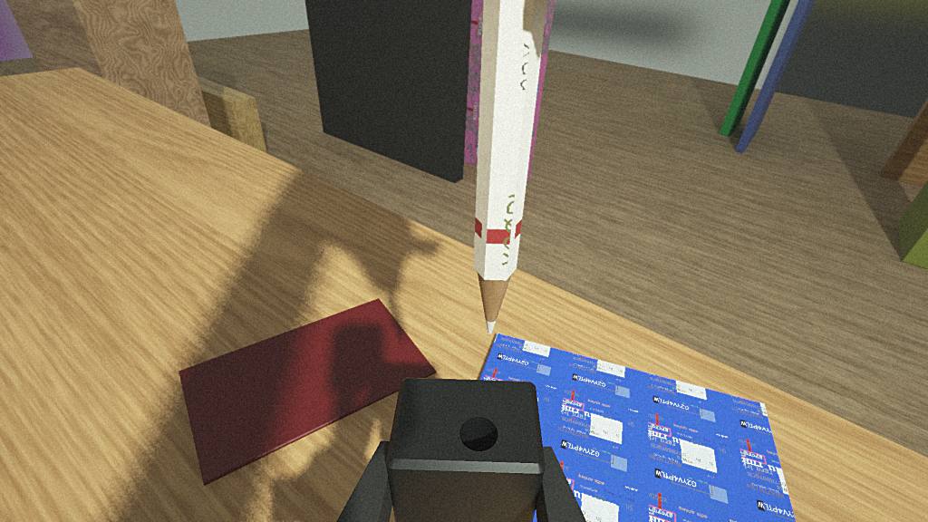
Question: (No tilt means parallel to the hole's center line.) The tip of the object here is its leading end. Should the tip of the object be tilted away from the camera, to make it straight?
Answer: No
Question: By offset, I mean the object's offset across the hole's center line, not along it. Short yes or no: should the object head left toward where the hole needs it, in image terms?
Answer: Yes
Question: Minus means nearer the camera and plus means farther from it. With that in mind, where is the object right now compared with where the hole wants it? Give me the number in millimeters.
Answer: +3.8 mm
